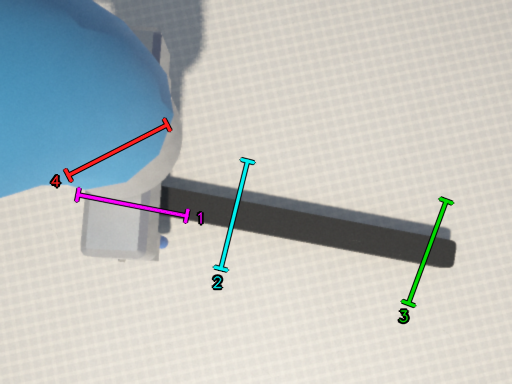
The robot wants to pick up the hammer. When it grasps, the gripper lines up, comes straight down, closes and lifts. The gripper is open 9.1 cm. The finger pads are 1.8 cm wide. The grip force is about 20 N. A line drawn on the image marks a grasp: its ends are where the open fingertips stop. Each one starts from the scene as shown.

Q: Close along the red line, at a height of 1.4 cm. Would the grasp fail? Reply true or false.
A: true

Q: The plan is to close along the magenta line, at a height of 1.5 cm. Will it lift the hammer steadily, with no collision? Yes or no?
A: No
